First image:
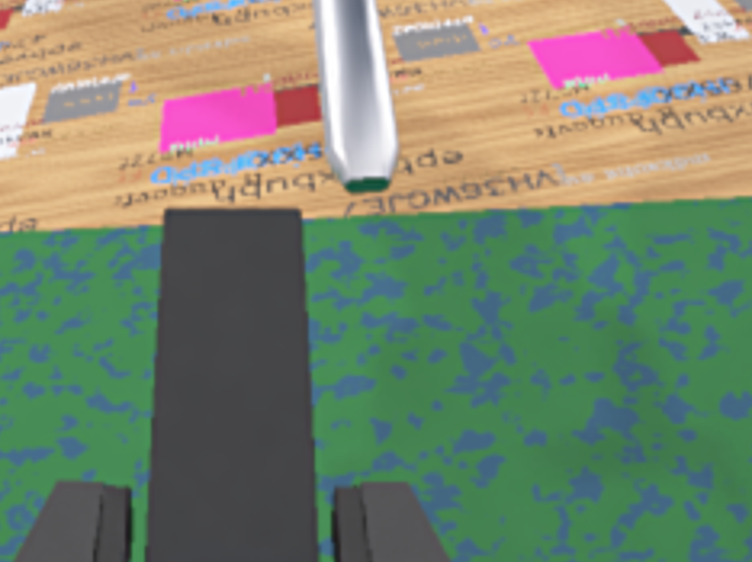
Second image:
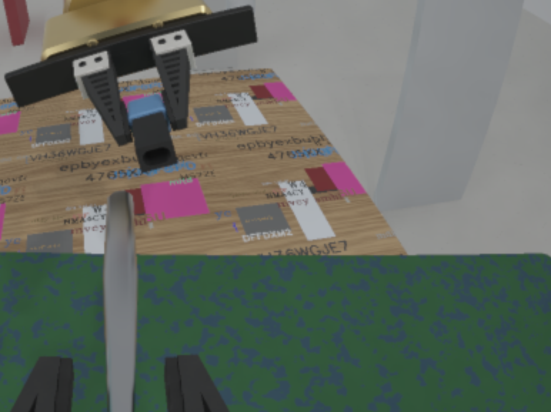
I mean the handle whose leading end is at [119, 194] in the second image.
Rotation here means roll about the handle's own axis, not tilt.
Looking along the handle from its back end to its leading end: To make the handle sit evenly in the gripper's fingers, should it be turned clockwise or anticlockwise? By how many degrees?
Clockwise, 11 degrees
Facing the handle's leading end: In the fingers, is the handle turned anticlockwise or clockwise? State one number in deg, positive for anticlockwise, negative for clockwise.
-11
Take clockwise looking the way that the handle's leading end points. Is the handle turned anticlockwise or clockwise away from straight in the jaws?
Anticlockwise
